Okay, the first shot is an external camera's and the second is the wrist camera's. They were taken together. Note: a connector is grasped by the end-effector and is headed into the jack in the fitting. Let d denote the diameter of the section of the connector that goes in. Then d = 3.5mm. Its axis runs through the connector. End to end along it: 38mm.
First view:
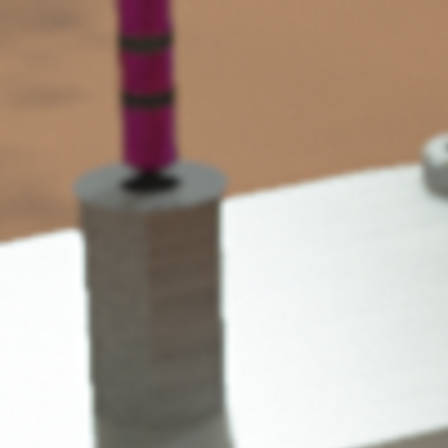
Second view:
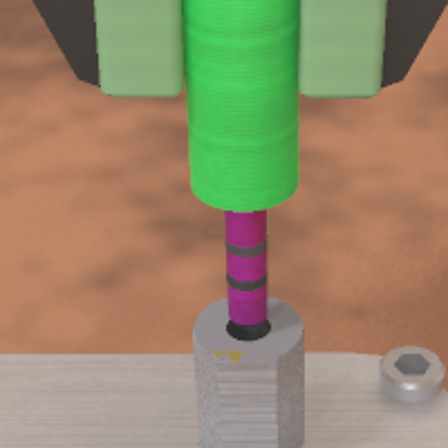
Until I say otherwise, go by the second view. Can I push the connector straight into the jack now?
Yes. It's lined up and straight, so slide it straight in.
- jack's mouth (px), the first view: [150, 184]
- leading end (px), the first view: [150, 168]
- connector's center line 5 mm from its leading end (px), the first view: [147, 88]
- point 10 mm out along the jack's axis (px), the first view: [144, 24]
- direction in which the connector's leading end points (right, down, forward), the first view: [0.04, 0.85, 0.52]
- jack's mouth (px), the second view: [248, 327]
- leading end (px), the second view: [248, 317]
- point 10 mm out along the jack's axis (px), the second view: [245, 233]
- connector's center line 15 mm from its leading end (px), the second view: [244, 171]
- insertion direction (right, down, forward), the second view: [0.01, 0.79, 0.61]
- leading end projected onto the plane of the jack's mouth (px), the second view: [248, 327]
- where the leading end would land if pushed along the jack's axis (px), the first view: [151, 185]
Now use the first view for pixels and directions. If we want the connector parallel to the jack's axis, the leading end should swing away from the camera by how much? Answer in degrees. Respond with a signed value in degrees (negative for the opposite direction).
0
